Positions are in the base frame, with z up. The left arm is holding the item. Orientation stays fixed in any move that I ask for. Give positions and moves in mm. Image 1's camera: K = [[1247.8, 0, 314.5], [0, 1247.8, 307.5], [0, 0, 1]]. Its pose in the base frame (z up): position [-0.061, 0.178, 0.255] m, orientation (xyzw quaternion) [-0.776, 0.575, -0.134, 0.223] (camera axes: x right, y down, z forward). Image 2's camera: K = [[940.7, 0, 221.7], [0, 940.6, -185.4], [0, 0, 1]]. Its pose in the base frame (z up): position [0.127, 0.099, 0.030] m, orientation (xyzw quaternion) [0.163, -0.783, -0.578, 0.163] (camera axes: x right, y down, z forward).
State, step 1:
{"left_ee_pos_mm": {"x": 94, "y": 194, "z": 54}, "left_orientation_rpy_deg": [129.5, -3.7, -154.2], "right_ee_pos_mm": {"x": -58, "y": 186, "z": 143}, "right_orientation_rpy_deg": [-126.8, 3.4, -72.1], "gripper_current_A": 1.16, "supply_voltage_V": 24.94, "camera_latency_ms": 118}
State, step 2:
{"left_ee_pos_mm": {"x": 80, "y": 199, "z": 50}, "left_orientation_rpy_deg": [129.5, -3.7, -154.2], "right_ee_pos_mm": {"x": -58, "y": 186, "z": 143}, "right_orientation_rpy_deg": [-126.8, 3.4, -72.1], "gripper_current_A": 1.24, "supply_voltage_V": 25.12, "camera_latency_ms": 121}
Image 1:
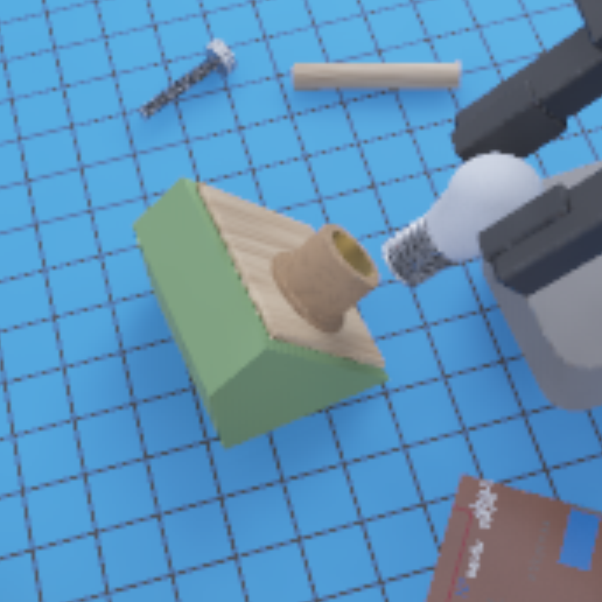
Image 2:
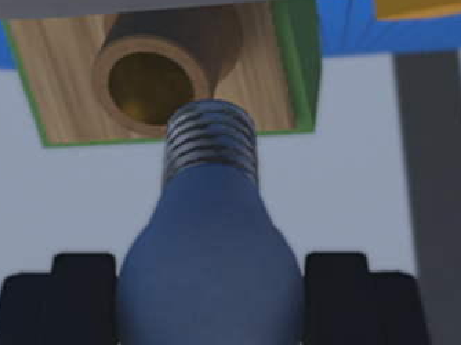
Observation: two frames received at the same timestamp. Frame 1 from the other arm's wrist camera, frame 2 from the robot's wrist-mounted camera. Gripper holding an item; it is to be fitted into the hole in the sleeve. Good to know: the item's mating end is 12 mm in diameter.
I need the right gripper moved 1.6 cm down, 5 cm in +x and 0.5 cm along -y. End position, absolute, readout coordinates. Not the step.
{"x": -8, "y": 181, "z": 127}
